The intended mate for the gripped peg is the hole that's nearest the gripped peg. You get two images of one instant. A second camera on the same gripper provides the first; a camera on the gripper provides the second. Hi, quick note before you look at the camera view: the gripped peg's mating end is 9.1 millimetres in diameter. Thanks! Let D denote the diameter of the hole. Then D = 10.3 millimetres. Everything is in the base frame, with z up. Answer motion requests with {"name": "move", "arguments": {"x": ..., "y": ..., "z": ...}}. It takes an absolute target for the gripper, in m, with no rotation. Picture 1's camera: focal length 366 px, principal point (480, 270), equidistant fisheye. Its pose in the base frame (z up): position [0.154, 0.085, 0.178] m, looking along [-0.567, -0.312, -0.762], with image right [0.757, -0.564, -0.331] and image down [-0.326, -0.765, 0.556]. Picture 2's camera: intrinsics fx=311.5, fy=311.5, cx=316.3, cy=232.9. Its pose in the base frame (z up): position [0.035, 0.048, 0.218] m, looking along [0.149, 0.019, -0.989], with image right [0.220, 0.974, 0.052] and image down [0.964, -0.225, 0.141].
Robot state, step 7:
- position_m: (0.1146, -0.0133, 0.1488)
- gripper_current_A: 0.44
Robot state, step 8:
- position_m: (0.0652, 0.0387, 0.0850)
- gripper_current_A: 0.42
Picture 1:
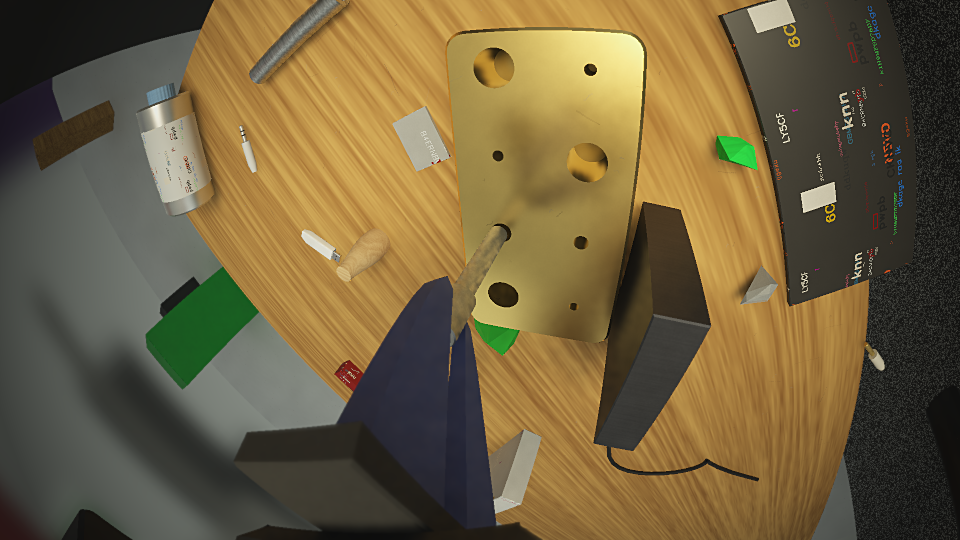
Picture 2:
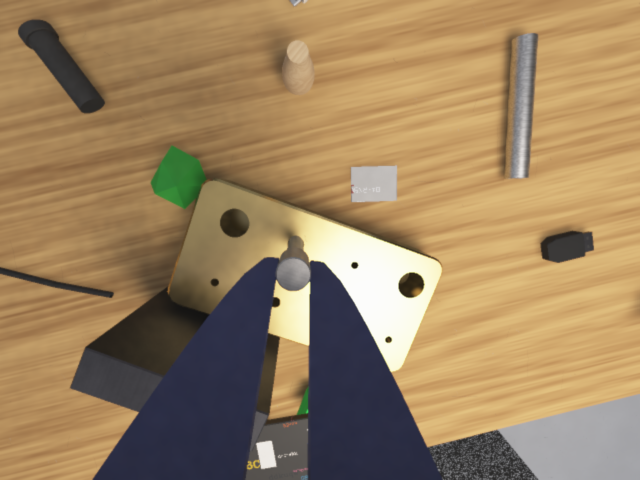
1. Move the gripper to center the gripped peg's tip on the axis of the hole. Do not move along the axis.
{"name": "move", "arguments": {"x": 0.0664, "y": 0.0383, "z": 0.0850}}
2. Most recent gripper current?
0.42 A
